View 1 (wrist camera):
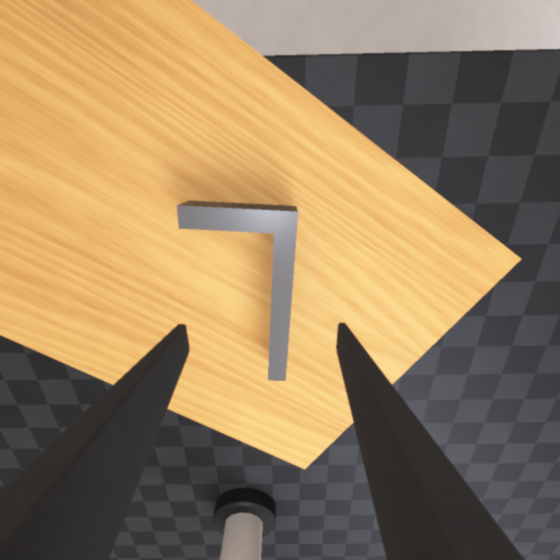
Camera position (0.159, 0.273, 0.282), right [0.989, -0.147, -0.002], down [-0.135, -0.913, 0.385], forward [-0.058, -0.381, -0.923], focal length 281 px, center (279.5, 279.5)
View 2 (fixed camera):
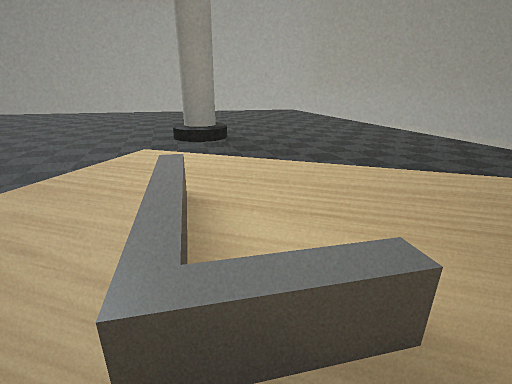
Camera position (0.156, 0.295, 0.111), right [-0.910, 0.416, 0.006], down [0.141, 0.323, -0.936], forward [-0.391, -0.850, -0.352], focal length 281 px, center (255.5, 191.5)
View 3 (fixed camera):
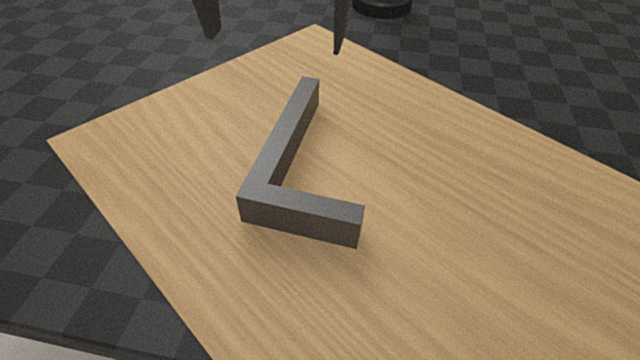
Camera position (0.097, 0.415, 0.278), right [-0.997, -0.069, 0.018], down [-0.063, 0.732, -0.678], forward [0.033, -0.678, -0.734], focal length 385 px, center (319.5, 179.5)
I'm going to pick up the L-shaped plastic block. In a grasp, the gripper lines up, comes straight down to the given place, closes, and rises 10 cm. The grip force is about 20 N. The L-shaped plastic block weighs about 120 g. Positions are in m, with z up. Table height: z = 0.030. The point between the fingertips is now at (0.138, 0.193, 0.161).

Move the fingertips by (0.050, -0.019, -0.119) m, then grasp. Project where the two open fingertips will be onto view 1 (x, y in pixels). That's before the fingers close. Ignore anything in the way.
(285, 273) and (368, 272)

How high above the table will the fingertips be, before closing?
0.012 m

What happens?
A finger hits the L-shaped plastic block on the way in.

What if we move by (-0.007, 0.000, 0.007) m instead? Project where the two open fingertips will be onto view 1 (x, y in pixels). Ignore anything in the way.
(169, 347) and (325, 346)

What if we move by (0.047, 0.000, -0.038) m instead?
(280, 292) and (401, 292)

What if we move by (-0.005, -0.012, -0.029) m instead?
(200, 326) and (322, 326)

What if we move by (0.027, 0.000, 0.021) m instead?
(232, 356) and (407, 355)
